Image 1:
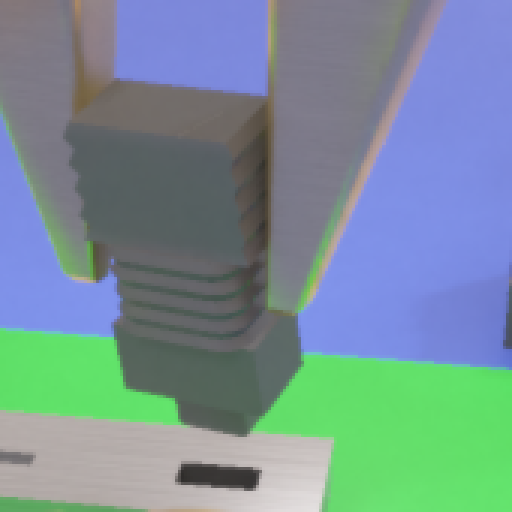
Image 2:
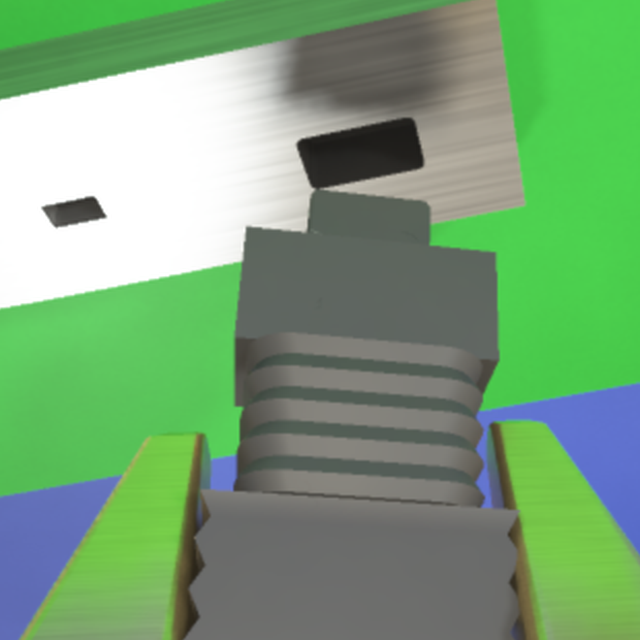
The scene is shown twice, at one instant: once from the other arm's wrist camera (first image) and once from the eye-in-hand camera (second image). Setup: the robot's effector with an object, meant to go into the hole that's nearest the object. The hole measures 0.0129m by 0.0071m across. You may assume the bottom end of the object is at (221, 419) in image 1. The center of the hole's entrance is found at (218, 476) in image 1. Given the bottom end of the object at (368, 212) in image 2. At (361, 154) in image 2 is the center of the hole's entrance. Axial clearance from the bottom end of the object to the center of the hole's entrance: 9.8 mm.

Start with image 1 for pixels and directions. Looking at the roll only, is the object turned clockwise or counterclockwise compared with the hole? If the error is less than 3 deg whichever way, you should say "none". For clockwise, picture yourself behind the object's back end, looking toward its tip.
clockwise
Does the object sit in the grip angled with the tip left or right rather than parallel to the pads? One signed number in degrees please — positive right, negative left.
+4
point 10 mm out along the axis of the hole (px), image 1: (219, 419)
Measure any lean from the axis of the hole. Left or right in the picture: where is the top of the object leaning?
Left
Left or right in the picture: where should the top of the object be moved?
Right
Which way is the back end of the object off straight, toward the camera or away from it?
Toward the camera, by 9°.
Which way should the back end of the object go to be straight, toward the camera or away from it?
Away from the camera, by 9°.
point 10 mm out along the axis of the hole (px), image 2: (365, 217)
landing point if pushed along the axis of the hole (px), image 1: (220, 475)
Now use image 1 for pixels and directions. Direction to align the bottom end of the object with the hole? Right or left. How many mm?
left, 0.4 mm
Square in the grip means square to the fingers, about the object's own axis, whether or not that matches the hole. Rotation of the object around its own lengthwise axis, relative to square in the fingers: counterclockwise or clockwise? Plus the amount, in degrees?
clockwise, 6 deg
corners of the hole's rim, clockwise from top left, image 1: (181, 461), (262, 468), (256, 491), (173, 483)
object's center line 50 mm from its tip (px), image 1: (171, 122)
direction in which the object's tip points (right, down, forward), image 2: [0.01, -0.89, 0.45]
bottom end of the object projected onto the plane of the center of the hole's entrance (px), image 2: (363, 151)
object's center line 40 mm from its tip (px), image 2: (352, 598)
